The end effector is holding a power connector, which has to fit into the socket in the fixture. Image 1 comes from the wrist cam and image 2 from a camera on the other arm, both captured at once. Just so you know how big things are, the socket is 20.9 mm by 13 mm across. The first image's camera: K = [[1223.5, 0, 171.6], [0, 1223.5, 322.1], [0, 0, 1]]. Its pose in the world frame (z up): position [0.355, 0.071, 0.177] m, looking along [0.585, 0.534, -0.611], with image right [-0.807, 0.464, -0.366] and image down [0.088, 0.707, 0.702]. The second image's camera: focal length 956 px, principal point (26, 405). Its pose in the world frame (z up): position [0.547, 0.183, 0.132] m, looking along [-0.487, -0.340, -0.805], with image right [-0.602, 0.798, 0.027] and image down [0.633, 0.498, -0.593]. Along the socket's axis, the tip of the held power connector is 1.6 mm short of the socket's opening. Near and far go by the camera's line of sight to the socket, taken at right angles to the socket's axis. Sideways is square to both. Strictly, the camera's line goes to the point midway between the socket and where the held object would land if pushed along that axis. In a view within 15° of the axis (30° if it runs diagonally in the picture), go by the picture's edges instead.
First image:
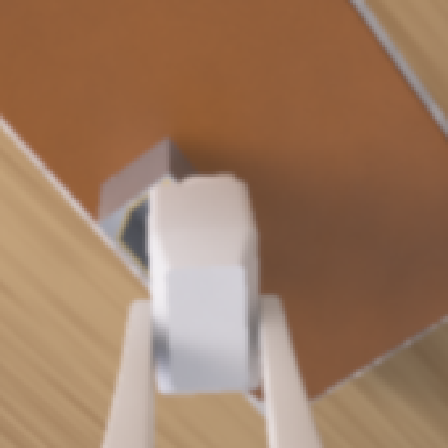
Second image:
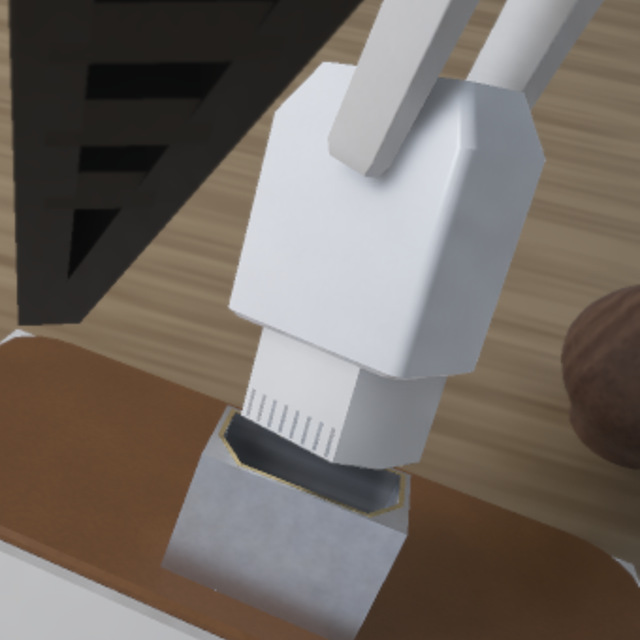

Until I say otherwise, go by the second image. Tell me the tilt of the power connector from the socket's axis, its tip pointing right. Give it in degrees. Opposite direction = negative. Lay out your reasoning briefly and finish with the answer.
Tip at (317, 434)
30 mm back along its center line: (388, 186)
If it were straight, that would be at (420, 197)
The difference has a component of 33.5 px left
At about 9.57 px/mm, that's 33.5 / 9.57 = 3.5 mm
Its rear end leans asin(3.5 / 30) = 7° that way, so its tip points right
Answer: 7

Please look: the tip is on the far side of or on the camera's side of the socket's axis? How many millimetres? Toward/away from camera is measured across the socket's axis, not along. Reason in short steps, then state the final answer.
The second image: tip at (317, 434), socket at (310, 464)
The first image: tip at (199, 234), socket at (175, 248)
Let g be the gap along the axis, d the offset away from the second image's camera, and s the offset to the right in the second image
s ≈ -0.6 mm
In the second image it looks 3.7 mm out along the axis: 0.91 g + 0.42 d = 3.7
In the first image it looks 4.1 mm across the axis (right is positive): 0.83 d + 0.56 s = 4.1
Solving: g = 1.6 mm, d = 5.3 mm
Answer: far side, 5.3 mm

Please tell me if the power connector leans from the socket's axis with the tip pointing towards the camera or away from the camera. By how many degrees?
towards, 5°

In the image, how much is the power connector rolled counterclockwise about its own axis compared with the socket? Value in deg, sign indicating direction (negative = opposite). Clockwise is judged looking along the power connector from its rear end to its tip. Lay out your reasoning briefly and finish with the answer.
Across its tip, its midline runs from (256, 403) to (387, 469)
Matched to the socket, that would run from (235, 412) to (403, 457)
So it's rolled about 35° clockwise
Answer: -35

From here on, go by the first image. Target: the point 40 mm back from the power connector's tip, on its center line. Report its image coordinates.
(207, 324)

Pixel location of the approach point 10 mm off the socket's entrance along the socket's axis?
(175, 276)

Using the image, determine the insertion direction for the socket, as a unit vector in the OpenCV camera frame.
[-0.01, -0.51, 0.86]

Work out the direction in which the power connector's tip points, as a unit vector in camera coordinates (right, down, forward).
[-0.01, -0.38, 0.92]

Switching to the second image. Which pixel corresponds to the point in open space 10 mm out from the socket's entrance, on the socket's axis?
(342, 390)

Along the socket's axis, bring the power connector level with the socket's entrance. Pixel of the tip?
(312, 445)

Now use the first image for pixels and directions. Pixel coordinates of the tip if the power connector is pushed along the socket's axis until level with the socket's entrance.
(198, 229)

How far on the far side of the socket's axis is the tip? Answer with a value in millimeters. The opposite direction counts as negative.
-3.4

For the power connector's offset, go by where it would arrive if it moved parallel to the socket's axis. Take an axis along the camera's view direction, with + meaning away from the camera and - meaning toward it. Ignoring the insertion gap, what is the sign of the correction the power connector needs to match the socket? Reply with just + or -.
+
